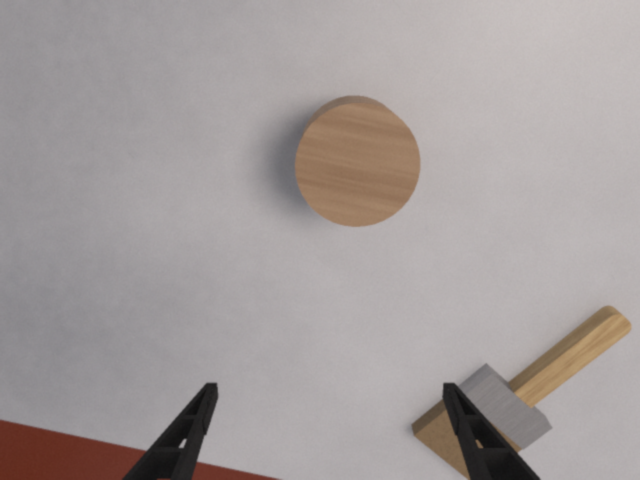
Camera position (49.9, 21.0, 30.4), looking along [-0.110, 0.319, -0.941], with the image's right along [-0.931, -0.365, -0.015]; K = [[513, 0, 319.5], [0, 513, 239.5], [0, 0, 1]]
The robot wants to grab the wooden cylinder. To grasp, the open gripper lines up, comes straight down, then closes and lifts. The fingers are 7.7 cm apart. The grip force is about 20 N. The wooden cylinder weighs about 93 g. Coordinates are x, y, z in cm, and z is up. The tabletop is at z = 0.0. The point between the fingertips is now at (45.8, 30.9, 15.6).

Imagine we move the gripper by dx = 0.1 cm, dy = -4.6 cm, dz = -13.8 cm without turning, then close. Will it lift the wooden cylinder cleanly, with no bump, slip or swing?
Yes.

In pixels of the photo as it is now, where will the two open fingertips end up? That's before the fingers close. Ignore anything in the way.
(290, 177) and (426, 176)
